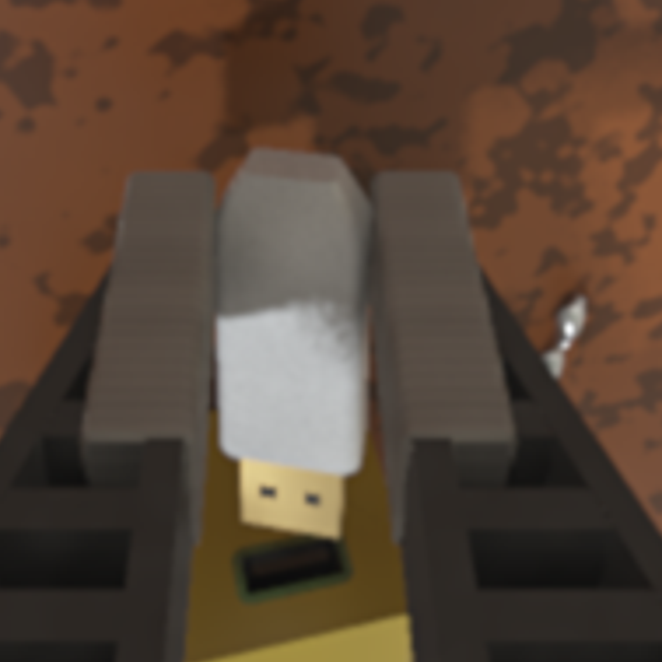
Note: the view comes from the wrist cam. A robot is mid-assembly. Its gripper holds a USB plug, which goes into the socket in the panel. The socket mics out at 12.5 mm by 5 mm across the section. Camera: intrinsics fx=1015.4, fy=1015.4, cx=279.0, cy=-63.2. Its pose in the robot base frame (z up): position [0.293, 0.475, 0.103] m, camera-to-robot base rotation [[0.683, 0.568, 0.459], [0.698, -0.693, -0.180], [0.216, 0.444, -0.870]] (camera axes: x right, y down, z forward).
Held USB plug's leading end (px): [293, 514]
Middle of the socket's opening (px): [292, 565]
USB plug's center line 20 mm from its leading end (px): [293, 386]
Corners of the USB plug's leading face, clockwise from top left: [249, 489], [345, 506], [340, 539], [240, 522]
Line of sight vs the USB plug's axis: 39°
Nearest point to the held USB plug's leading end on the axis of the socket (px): [292, 515]
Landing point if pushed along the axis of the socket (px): [293, 564]
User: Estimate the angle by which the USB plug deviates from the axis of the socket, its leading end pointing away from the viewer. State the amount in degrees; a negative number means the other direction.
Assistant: -6
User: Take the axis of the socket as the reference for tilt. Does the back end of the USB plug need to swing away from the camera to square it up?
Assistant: No
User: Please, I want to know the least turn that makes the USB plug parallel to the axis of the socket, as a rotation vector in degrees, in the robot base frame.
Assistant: [4, 4, 1]
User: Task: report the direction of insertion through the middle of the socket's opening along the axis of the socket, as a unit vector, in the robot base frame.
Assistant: [0.72, -0.70, 0.00]
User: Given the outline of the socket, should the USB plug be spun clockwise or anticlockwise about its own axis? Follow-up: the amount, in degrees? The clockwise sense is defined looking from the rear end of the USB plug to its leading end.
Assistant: Anticlockwise, 24°
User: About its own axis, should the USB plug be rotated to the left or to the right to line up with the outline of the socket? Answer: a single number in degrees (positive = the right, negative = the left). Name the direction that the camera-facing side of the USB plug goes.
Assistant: 24
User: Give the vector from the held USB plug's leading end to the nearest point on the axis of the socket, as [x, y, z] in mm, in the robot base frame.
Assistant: [-0.1, -0.1, 0.1]
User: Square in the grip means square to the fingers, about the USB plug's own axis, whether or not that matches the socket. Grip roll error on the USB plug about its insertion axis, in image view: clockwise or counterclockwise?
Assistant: clockwise
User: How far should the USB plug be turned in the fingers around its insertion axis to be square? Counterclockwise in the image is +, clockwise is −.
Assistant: 11°
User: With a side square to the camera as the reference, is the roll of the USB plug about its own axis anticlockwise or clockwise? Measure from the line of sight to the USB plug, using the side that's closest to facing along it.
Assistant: Clockwise
